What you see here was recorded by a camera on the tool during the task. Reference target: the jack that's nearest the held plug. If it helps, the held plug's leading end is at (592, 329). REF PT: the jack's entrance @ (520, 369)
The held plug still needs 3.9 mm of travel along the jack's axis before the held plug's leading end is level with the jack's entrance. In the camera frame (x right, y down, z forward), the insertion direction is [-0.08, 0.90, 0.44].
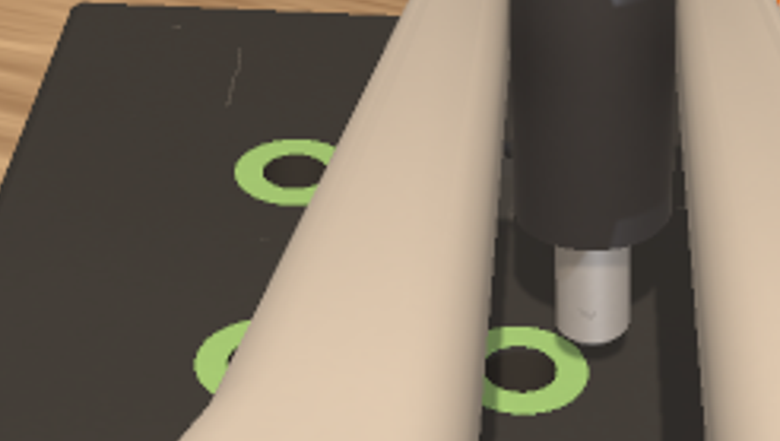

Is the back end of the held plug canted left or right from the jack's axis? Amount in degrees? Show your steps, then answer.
Tip at (592, 329)
20 mm back along its center line: (592, 99)
If it were straight, that would be at (613, 102)
The difference has a component of 21.2 px left
At about 14.01 px/mm, that's 21.2 / 14.01 = 1.5 mm
Its back end leans asin(1.5 / 20) = 4° that way, so its tip points right
Final answer: Left, 4 degrees
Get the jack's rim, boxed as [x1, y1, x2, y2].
[483, 345, 557, 393]
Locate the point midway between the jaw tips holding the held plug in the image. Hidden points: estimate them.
(592, 13)
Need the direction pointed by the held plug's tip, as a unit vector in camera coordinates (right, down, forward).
[0.00, 0.91, 0.42]
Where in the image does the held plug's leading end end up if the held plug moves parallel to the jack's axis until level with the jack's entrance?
(588, 370)
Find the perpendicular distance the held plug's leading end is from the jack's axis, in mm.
5.3 mm
